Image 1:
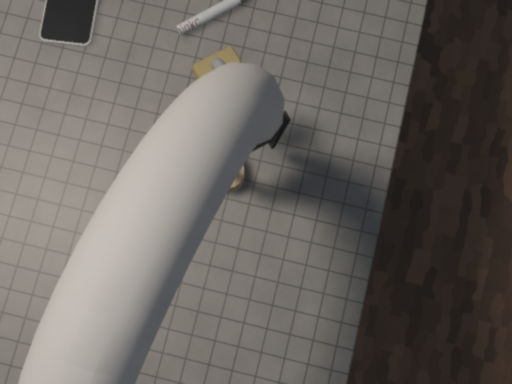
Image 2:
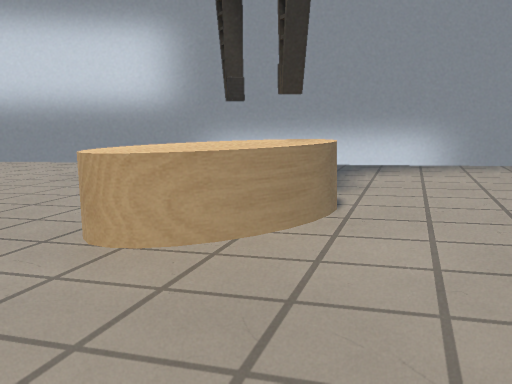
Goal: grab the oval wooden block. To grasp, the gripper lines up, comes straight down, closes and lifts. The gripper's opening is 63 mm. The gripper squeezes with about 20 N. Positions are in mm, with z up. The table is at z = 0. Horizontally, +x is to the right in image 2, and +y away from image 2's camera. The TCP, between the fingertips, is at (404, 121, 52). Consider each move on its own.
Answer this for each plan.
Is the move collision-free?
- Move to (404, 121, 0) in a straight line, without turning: No.
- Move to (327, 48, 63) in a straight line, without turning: Yes.
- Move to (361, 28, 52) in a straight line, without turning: Yes.
